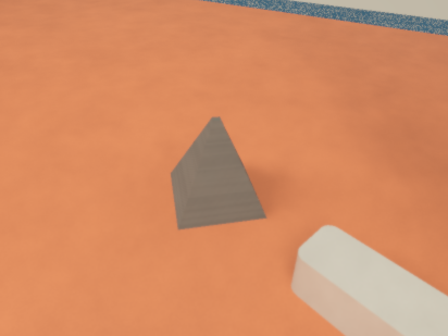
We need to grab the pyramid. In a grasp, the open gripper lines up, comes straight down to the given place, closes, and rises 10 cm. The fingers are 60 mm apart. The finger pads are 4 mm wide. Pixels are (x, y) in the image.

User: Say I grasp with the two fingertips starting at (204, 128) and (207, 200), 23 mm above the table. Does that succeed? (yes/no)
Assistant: yes
